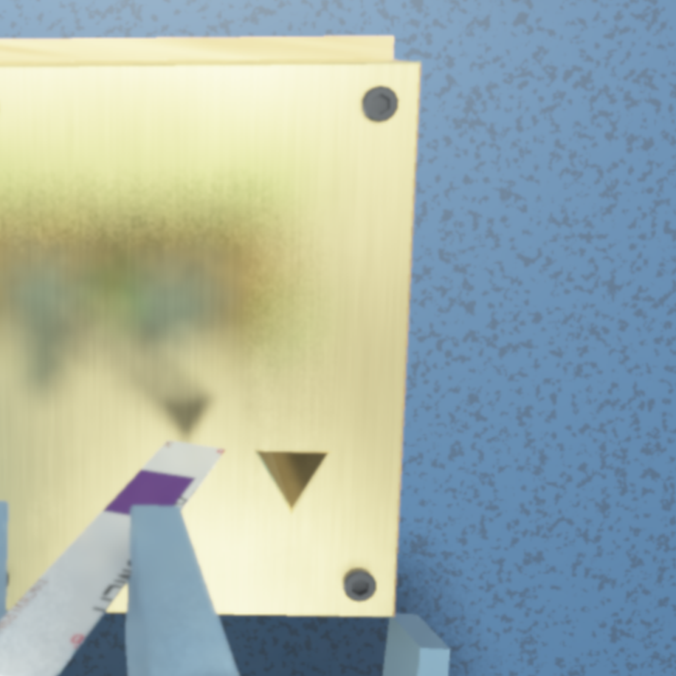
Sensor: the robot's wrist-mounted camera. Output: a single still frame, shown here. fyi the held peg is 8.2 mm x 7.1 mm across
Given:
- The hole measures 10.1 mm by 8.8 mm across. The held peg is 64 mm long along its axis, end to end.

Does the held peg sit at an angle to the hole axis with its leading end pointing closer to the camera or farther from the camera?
farther

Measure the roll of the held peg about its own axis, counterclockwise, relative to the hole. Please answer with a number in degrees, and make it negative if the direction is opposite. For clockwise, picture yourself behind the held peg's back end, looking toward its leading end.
-2

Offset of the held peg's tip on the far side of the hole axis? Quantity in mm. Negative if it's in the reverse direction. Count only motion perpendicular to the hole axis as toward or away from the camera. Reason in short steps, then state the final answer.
Leading end at [195, 461], hole at [292, 472]
Gap along the axis ≈ 10.1 mm
Pushed straight in, it lands at [192, 436]
Its miss has a component of 58.6 px closer to the camera
Scale that way ≈ 6.61 px/mm
Offset = 58.6 / 6.61 = 8.9 mm
=> -8.9

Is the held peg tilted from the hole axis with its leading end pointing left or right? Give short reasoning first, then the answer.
Leading end at [195, 461]
50 mm back along its center line: [62, 626]
If it were straight, that would be at [223, 646]
The difference has a component of 152.3 px left
At about 10.46 px/mm, that's 152.3 / 10.46 = 14.6 mm
Its back end leans asin(14.6 / 50) = 17° that way, so its leading end points right
=> right

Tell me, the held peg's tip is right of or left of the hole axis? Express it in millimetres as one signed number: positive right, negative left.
-12.6

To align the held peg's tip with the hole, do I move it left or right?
right
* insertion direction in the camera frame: [0.05, -0.20, 0.98]
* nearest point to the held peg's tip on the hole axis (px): [302, 499]
